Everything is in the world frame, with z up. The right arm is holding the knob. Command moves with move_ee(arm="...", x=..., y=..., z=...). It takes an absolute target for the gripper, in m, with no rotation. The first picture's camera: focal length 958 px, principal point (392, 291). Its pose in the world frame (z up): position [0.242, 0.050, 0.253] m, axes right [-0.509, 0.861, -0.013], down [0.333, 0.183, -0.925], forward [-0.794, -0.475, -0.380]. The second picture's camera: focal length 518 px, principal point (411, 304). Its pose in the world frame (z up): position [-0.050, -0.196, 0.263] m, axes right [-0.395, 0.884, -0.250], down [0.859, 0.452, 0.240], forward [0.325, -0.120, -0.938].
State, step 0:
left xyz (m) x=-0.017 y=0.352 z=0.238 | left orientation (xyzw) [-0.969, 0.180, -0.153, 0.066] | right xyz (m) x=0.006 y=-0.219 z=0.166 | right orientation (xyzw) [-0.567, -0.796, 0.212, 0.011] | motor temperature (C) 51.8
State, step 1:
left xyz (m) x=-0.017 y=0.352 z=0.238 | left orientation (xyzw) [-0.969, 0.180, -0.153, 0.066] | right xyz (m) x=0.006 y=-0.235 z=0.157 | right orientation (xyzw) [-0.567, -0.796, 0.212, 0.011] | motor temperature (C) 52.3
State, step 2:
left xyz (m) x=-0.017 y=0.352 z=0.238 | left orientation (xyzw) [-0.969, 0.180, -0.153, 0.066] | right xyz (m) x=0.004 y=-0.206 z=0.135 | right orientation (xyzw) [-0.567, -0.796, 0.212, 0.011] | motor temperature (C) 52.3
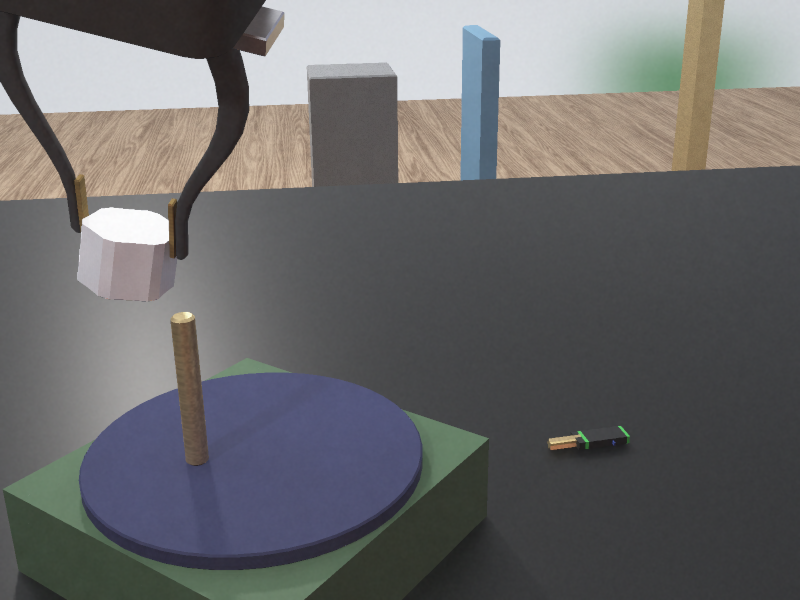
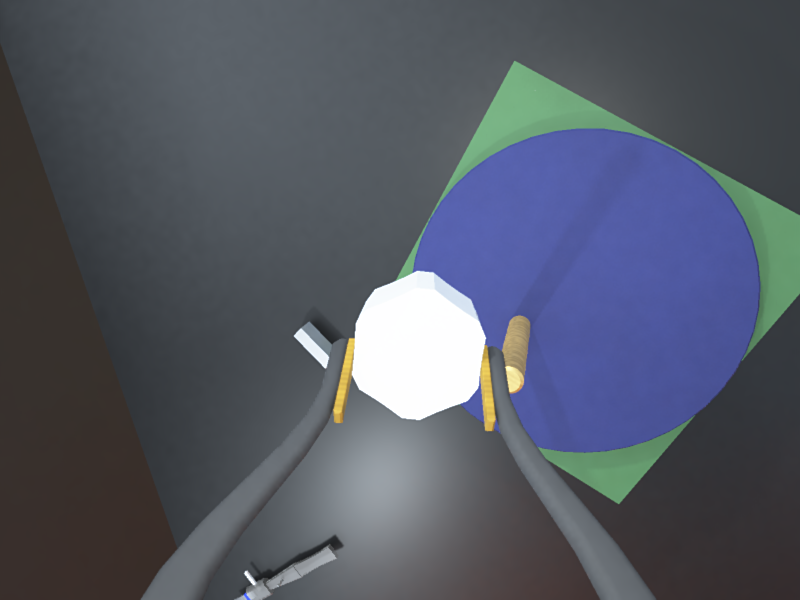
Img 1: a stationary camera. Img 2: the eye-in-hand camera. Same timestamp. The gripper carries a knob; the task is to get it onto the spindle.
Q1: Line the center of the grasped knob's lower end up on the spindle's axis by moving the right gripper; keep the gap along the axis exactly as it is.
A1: move_ee(arm="right", x=0.008, y=-0.175, z=0.135)
